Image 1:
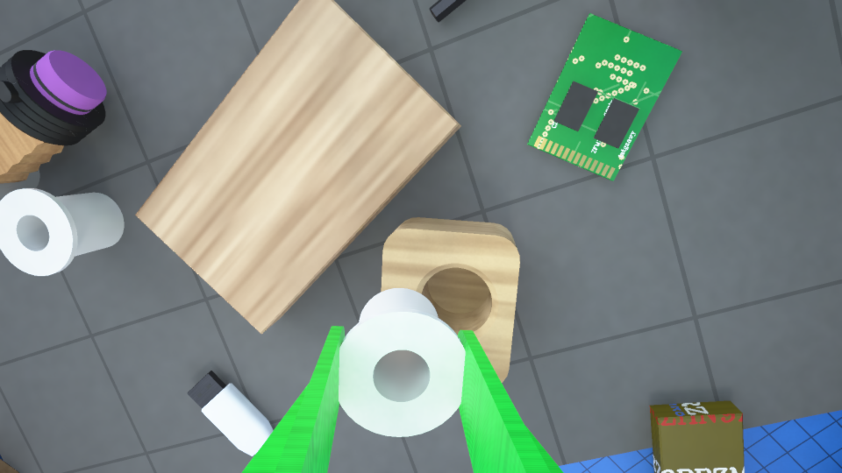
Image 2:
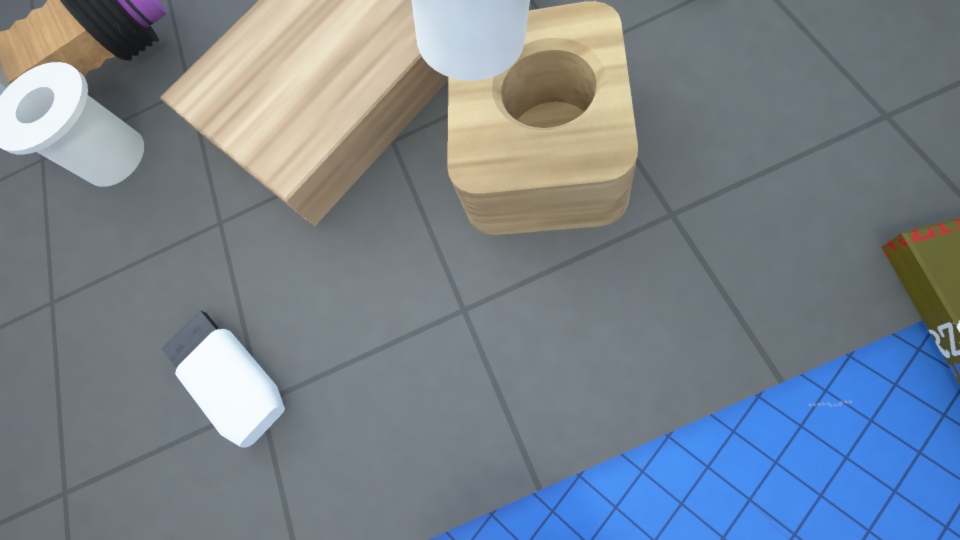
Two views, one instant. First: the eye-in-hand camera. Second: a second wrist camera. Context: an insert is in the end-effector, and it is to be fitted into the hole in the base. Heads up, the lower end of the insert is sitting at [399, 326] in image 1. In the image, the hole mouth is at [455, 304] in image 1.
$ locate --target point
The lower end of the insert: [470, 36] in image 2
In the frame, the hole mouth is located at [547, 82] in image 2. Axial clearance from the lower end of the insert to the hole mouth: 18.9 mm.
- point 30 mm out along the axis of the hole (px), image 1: [449, 343]
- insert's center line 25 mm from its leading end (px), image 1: [401, 369]
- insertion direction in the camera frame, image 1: [0.14, -0.19, 0.97]
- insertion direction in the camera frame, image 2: [0.19, 0.34, 0.92]
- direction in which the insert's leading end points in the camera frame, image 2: [0.00, 0.35, 0.94]
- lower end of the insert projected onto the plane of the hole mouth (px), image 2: [485, 95]
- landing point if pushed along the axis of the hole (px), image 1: [409, 303]

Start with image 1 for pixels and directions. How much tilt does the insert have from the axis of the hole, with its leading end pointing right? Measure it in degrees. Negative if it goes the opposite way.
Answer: -11

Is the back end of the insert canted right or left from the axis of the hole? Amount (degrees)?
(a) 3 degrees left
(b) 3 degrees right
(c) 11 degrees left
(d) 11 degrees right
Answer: d

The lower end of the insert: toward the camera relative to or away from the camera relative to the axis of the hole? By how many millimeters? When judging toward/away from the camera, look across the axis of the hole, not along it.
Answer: away, 5 mm

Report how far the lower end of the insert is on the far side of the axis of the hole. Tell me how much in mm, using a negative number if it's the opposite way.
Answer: 5

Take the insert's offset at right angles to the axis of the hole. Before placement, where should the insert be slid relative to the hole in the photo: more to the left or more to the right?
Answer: It should be slid more to the right.

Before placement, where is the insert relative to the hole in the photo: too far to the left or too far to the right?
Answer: It's too far to the left.

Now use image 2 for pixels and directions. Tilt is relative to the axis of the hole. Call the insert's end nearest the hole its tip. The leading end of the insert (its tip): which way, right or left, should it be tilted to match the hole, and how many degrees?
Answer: Right, 11°

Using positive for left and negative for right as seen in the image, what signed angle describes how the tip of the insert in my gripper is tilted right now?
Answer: 11°
